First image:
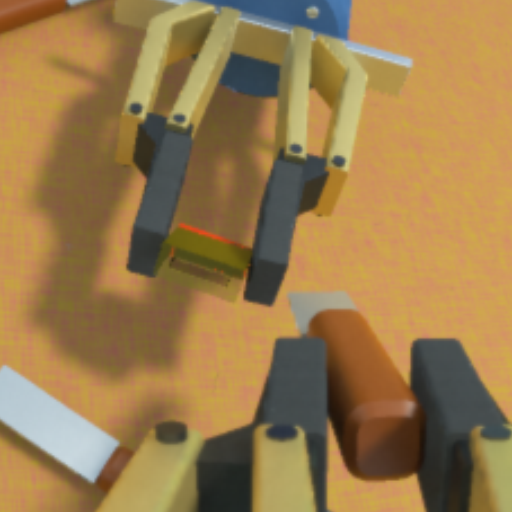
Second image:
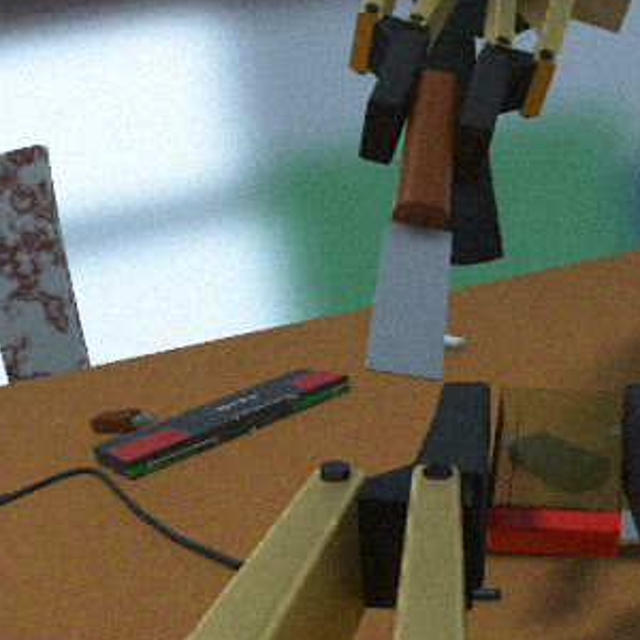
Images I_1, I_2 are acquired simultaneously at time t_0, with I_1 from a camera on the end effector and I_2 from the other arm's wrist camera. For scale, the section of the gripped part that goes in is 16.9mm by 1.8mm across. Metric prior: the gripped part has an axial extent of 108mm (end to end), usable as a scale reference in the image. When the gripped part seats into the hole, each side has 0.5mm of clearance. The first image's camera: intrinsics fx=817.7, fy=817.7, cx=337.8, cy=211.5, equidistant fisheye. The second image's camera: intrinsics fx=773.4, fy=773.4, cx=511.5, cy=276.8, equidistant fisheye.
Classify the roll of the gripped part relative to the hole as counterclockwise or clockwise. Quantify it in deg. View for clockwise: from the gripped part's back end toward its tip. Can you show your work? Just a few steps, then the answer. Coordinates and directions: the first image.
Across its tip, its midline runs from [287, 293] to [344, 292]
Matched to the hole, that would run from [288, 284] to [343, 301]
So it's rolled about 18° counterclockwise
So: 18° counterclockwise
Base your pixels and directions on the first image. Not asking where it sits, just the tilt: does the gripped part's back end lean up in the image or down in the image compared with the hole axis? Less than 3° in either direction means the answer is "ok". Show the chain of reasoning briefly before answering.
Tip at [316, 293]
50 mm back along its center line: [339, 343]
If it were straight, that would be at [315, 347]
The difference has a component of 3.3 px up in the image
At about 4.13 px/mm, that's 3.3 / 4.13 = 0.8 mm
Its back end leans asin(0.8 / 50) = 1° that way, so its tip points down in the image
So: ok
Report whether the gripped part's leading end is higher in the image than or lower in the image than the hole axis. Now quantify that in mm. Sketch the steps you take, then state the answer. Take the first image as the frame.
Tip at [316, 293], hole at [198, 273]
Gap along the axis ≈ 1.1 mm
Pushed straight in, it lands at [316, 292]
Its miss has a component of 19.3 px down in the image
Scale that way ≈ 3.36 px/mm
Offset = 19.3 / 3.36 = 5.7 mm
So: 5.7 mm lower
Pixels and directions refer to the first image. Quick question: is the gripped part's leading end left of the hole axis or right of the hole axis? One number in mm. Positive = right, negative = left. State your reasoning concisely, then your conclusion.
Tip at [316, 293], hole at [198, 273]
Gap along the axis ≈ 1.1 mm
Pushed straight in, it lands at [316, 292]
Its miss has a component of 117.2 px right
Scale that way ≈ 3.44 px/mm
Offset = 117.2 / 3.44 = 34.1 mm
So: 34.1
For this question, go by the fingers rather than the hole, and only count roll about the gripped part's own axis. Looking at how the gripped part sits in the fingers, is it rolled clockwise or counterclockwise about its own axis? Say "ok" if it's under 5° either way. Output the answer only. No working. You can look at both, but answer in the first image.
ok
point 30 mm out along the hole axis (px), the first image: [181, 299]
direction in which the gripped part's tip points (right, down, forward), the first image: [-0.13, -0.14, 0.98]
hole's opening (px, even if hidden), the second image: [562, 403]
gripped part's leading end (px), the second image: [403, 375]
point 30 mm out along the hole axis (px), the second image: [569, 301]
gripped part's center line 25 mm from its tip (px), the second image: [412, 287]
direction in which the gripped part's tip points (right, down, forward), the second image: [0.00, 0.74, -0.67]
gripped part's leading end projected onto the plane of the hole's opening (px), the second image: [402, 379]
